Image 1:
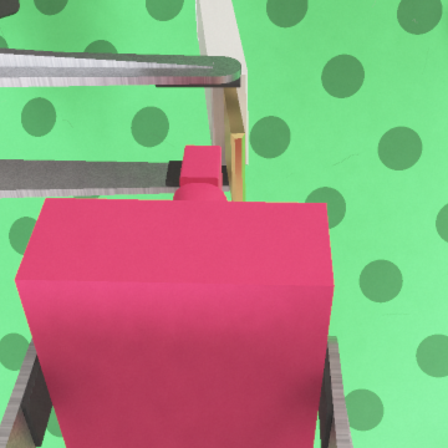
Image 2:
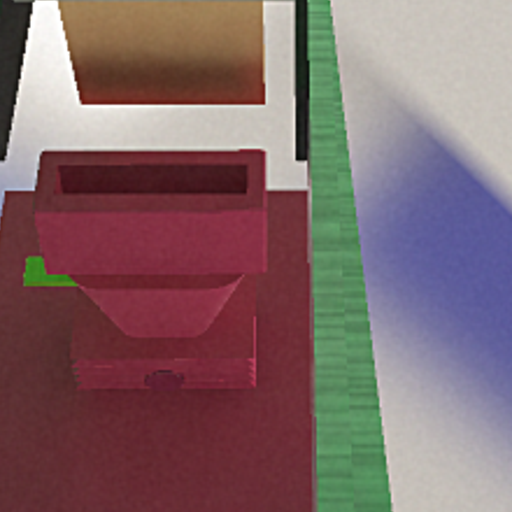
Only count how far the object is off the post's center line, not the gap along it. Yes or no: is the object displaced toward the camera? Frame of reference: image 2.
Yes

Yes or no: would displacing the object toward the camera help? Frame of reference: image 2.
No

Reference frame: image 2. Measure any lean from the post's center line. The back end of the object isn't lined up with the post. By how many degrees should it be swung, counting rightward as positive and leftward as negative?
+2°

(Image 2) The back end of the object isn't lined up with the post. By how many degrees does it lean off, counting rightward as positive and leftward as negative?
-2°

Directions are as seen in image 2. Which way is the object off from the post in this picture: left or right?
left

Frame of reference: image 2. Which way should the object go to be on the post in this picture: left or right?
right

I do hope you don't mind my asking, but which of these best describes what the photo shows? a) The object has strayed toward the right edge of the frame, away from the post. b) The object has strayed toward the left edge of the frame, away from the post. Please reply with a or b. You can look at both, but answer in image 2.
b

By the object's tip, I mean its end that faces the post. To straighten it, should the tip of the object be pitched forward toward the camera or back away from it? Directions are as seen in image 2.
The tip should be pitched forward toward the camera.

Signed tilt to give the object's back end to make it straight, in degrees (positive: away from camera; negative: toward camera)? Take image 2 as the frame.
+7°
